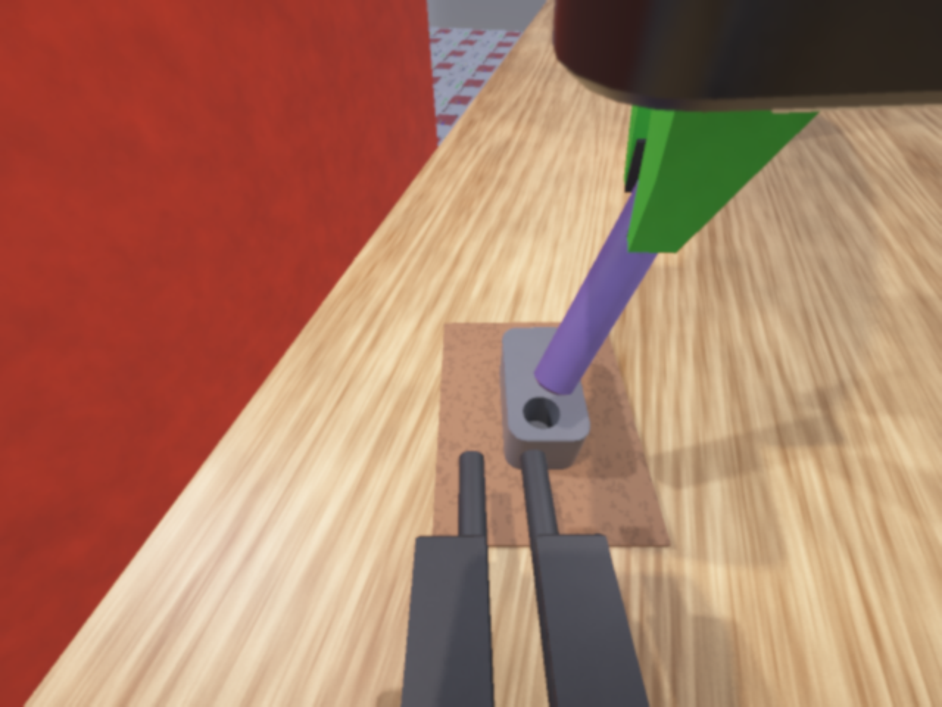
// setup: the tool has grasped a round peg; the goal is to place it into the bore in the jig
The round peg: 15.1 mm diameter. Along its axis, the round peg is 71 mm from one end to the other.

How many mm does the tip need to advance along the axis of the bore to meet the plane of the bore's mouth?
26.9 mm
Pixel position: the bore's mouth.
(541, 412)
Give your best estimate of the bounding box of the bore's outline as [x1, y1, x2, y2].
[522, 396, 560, 429]
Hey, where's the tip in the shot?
(550, 385)
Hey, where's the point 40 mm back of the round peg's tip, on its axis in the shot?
(611, 281)
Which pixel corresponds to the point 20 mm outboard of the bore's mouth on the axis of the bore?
(548, 385)
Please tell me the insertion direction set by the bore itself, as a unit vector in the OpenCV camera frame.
[0.02, 0.61, 0.79]
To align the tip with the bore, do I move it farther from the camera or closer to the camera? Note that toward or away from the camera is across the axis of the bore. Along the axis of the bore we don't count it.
Farther
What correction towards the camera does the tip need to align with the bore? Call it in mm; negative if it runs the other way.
-5.0
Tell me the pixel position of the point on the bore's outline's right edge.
(560, 417)
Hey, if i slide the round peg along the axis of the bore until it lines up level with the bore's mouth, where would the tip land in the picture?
(540, 423)
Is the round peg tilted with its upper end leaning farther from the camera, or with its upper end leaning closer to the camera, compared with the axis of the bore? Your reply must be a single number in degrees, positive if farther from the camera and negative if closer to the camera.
+30
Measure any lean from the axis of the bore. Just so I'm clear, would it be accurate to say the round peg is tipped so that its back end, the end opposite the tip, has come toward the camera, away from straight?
No
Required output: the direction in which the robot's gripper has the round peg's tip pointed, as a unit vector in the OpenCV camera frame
[-0.37, 0.82, 0.44]
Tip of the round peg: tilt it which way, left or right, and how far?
14° to the right
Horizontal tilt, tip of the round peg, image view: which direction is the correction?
Right
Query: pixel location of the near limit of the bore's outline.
(537, 428)
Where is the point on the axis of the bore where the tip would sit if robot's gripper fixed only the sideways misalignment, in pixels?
(551, 374)
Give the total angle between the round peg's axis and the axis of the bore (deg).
33 degrees
